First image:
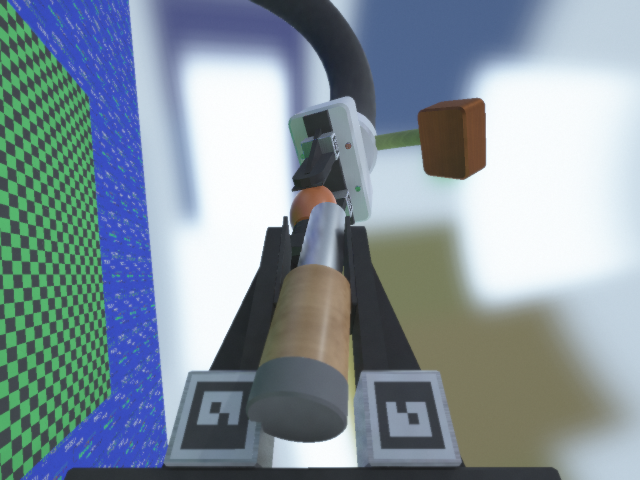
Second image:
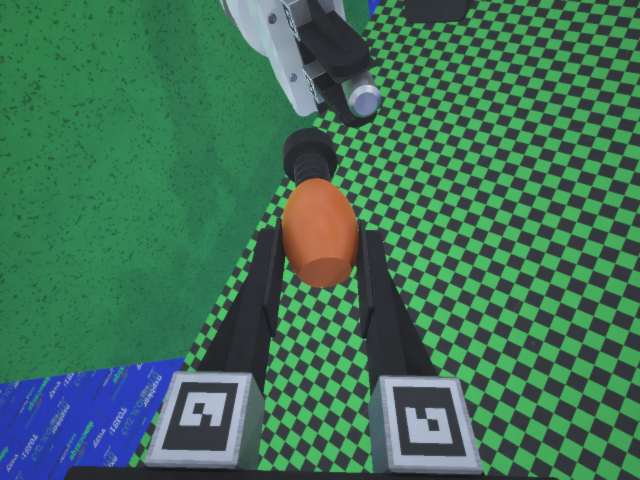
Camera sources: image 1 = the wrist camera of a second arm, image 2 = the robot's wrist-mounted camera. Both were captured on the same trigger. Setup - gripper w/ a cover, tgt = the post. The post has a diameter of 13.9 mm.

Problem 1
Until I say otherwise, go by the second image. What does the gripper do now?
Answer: Shift the cover 29.0 mm right and 12.8 mm closer to the camera. Then slide it straight on.
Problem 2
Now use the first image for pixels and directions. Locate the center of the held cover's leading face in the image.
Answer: [300, 267]
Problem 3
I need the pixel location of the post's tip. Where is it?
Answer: [328, 215]
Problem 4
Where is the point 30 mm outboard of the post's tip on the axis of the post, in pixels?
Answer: [333, 181]
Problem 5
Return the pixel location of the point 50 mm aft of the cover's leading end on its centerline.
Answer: [314, 211]
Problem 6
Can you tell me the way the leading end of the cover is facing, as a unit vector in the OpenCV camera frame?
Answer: [-0.10, 0.59, -0.80]
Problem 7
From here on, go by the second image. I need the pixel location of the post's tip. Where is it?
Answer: [365, 104]
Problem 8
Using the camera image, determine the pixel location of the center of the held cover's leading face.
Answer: [308, 151]
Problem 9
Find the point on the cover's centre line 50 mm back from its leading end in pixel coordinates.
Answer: [320, 232]
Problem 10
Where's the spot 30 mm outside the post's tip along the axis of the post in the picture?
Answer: [382, 144]
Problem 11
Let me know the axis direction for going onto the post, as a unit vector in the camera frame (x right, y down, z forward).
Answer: [-0.11, -0.76, 0.64]
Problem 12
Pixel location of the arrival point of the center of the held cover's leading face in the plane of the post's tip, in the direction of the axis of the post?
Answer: [308, 149]
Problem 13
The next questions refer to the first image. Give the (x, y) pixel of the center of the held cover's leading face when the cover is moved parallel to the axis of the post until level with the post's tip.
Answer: [299, 270]
